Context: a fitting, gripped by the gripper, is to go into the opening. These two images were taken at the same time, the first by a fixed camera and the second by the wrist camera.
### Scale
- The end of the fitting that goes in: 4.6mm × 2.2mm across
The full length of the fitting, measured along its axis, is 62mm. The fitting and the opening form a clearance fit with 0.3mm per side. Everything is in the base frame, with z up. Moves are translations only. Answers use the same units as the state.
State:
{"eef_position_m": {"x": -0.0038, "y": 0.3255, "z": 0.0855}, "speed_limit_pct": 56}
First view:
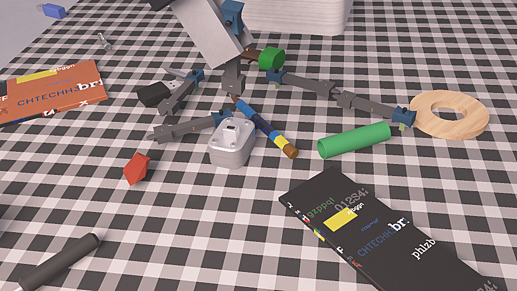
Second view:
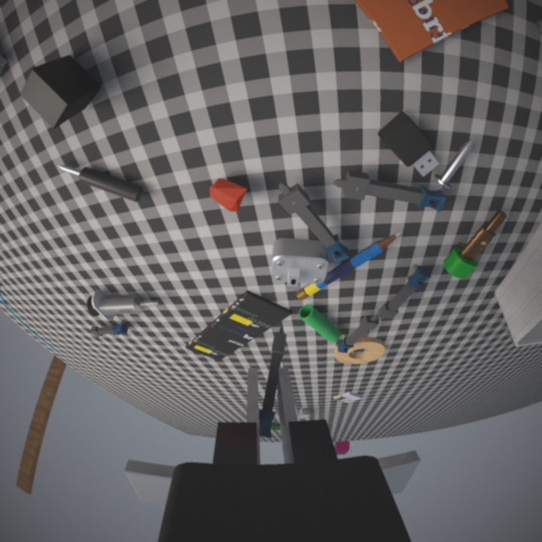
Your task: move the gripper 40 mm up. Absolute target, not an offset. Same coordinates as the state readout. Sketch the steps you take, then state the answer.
Now at {"x": -0.0038, "y": 0.3255, "z": 0.0855}
Move by {"x": 0.0000, "y": 0.0000, "z": 0.0400}
x: -0.0038 + 0.0000 = -0.0038
y: 0.3255 + 0.0000 = 0.3255
z: 0.0855 + 0.0400 = 0.1255
Final answer: {"x": -0.0038, "y": 0.3255, "z": 0.1255}
